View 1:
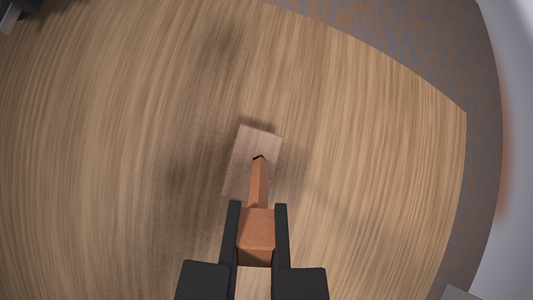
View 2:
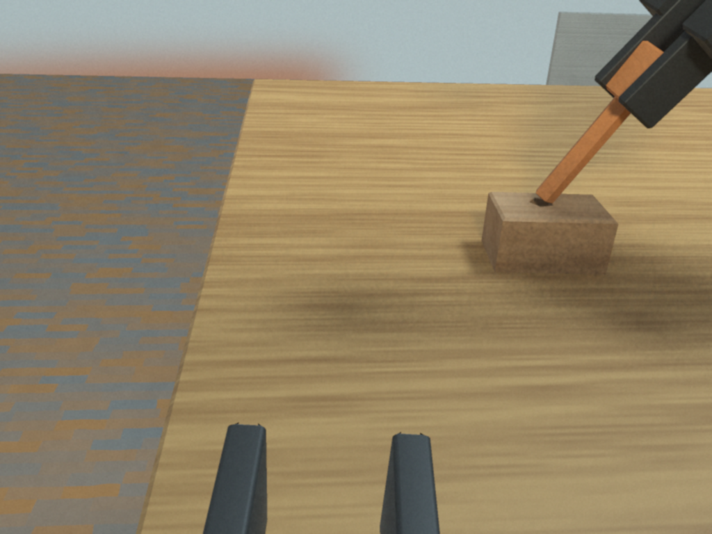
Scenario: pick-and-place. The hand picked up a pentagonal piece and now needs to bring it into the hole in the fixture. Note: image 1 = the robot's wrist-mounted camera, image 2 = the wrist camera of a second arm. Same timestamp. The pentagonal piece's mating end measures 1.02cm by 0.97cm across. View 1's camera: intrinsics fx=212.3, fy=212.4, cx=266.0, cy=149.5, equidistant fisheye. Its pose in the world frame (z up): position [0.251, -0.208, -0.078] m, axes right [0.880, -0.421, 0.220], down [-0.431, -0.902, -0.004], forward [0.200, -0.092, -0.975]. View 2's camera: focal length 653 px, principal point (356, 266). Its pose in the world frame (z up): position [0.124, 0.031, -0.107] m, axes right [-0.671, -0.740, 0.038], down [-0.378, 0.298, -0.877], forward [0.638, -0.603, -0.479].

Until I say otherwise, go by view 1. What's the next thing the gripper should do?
Swing the pentagonal piece's back end 11.7 degrees to the right and 26.6 degrees toward the top of the picture, pivoting on its tip. Roll it 14.5 degrees clockwise, as seen from its back end. Then guide it straight in.
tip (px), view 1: (260, 163)
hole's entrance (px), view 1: (259, 162)
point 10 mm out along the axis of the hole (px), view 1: (262, 163)
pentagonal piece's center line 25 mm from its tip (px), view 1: (259, 184)
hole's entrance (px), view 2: (541, 202)
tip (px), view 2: (543, 197)
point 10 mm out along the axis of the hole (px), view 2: (545, 182)
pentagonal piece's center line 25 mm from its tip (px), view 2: (579, 154)
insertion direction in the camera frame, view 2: [-0.04, 0.88, 0.48]
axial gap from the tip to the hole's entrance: 0.0025 m
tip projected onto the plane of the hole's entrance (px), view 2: (542, 202)
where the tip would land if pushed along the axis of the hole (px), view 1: (259, 162)
